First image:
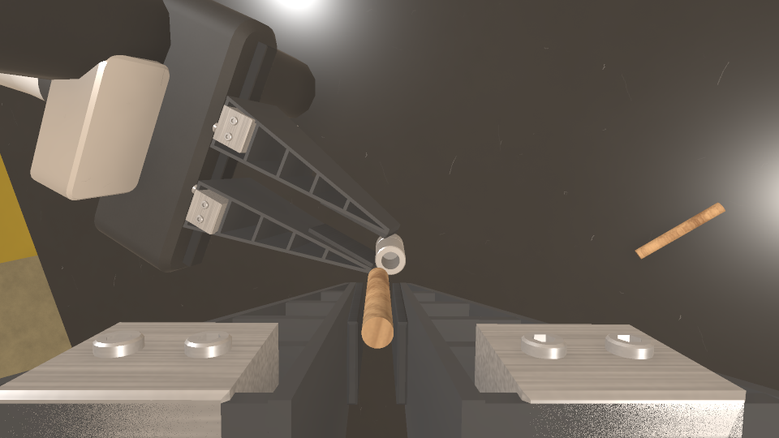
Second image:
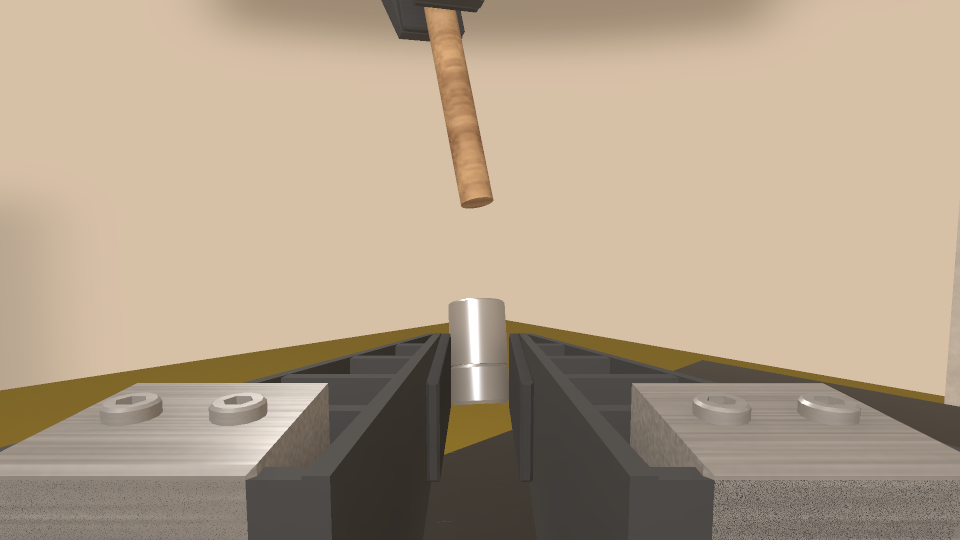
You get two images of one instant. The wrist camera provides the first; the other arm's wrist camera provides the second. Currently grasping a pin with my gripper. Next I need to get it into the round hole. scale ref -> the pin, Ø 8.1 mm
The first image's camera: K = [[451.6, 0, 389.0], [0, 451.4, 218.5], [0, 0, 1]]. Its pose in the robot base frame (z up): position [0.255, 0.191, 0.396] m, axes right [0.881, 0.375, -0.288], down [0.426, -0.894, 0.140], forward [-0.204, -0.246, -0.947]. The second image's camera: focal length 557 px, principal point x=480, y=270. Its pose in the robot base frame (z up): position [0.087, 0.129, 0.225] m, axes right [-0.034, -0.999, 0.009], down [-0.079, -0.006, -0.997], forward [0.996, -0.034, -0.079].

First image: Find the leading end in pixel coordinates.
x=378, y=277
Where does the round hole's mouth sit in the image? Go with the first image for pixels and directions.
x=390, y=260
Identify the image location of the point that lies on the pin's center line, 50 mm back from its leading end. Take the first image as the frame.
x=377, y=313
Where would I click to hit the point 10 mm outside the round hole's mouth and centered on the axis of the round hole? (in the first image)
x=391, y=268
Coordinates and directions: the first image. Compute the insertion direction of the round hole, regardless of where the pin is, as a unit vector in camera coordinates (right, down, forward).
[-0.02, -0.23, 0.97]
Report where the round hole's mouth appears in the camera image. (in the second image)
x=476, y=302
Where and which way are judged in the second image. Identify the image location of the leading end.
x=477, y=202
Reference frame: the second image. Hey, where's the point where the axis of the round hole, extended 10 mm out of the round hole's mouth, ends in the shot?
x=474, y=263
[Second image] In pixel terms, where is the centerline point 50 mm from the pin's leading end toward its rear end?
x=442, y=21
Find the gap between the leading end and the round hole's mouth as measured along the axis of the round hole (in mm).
23.8 mm
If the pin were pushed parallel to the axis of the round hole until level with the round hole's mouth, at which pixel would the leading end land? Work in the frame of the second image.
x=481, y=298
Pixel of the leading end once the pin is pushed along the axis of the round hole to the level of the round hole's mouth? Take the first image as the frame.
x=378, y=258
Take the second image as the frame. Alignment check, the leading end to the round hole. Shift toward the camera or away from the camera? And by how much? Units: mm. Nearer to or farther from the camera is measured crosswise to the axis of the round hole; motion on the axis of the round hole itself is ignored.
Away, 5.3 mm
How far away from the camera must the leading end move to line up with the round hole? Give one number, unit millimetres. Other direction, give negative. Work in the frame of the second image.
+5.3
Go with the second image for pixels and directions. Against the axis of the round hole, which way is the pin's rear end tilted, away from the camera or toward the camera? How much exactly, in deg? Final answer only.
Toward, 3°
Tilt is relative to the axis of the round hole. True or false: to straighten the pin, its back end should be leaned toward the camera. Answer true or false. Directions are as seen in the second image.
false
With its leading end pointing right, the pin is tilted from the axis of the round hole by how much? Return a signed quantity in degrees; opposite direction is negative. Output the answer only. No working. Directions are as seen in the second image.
+8
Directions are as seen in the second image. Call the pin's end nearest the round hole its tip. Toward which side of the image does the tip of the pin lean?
Right
